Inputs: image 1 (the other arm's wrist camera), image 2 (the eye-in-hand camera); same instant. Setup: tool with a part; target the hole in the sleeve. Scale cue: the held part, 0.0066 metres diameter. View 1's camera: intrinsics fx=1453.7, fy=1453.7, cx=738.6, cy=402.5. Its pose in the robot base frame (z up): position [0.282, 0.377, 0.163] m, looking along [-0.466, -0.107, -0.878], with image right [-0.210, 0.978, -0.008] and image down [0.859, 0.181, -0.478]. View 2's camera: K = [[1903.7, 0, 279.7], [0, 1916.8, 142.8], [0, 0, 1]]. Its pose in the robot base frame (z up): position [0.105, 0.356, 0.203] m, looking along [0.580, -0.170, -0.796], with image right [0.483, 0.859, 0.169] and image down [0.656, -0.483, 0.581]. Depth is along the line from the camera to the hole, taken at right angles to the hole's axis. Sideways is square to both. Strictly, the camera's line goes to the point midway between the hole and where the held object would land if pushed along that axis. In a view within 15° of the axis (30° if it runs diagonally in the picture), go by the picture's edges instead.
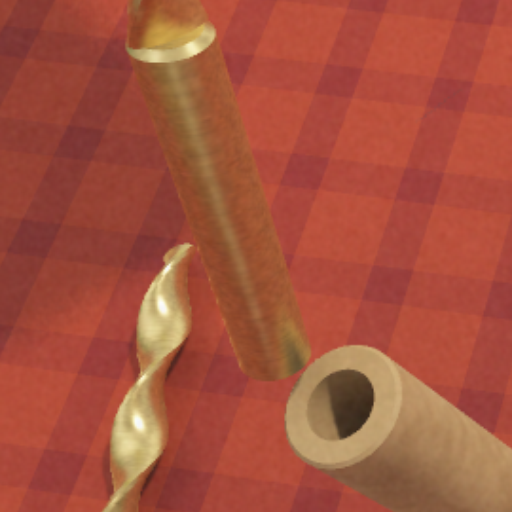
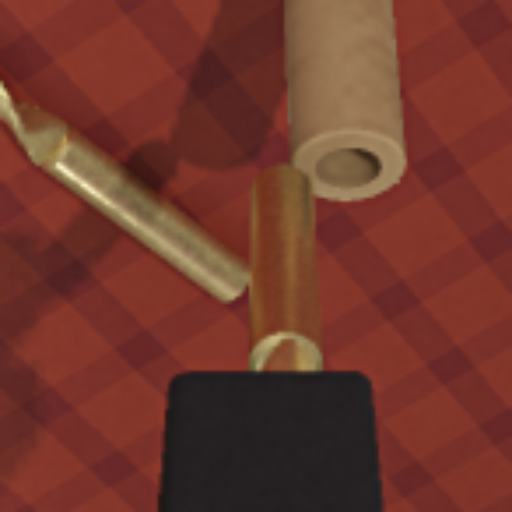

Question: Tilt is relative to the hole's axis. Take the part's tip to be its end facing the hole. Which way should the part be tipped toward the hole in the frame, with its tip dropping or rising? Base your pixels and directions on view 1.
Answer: rising
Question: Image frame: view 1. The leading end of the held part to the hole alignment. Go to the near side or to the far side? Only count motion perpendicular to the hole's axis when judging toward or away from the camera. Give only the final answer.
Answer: Near side
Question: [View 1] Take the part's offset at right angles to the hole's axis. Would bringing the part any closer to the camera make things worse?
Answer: No
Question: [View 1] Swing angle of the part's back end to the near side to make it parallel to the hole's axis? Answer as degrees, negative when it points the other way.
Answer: -1
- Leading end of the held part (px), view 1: (276, 360)
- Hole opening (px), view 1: (340, 404)
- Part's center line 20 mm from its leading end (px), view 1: (221, 191)
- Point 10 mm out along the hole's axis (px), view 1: (278, 364)
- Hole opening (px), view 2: (348, 168)
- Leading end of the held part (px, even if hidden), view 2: (282, 189)
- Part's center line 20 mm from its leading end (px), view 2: (284, 283)
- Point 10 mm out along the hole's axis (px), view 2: (353, 246)
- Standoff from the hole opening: 2.4 mm
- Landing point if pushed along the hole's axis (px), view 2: (281, 171)
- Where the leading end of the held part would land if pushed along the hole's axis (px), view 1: (291, 369)
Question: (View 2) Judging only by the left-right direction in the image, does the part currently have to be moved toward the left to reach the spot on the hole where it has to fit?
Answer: No
